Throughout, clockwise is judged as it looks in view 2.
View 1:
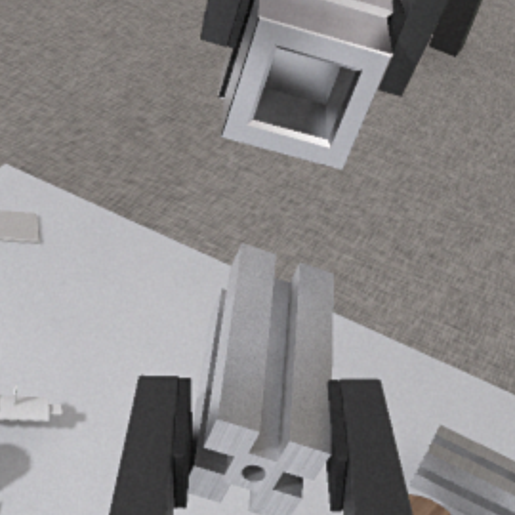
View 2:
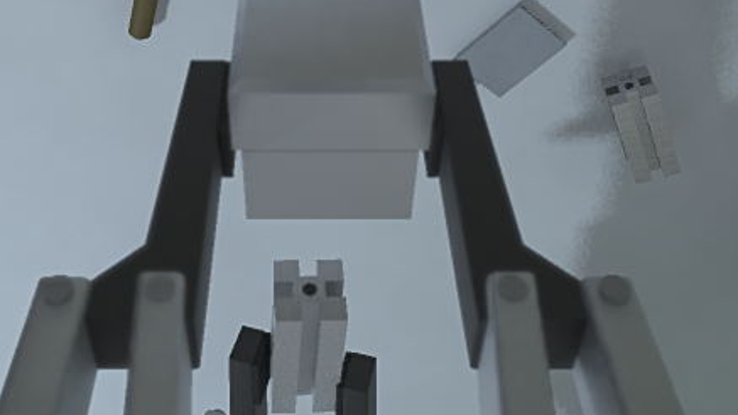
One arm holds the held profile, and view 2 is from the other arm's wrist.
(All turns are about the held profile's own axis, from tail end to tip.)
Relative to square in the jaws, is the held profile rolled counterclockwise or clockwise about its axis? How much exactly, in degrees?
counterclockwise, 18.8 degrees
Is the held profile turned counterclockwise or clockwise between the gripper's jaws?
counterclockwise
